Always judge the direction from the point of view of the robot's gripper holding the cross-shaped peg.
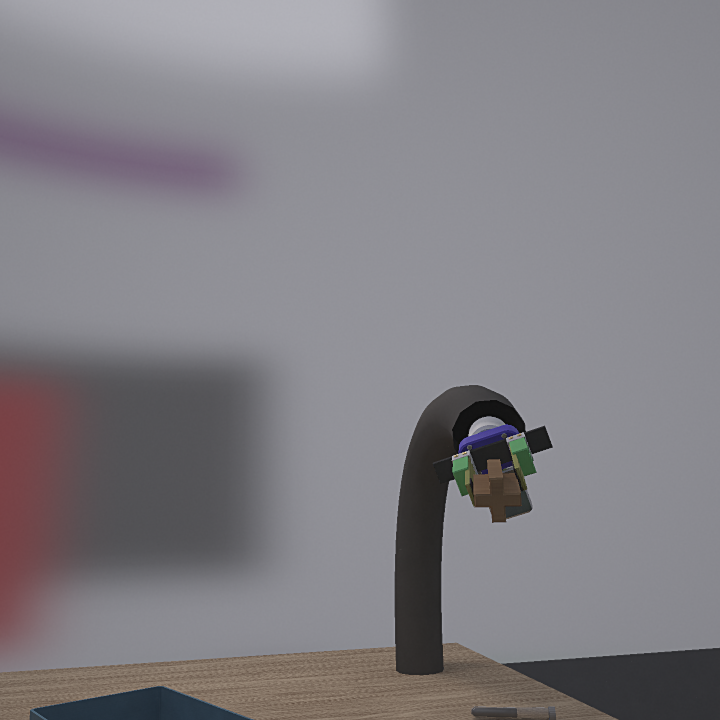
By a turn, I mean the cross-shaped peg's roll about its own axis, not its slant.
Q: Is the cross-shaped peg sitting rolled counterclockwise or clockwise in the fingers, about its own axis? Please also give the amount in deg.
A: counterclockwise, 16°

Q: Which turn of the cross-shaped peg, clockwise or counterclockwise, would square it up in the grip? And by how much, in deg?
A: clockwise, 16°
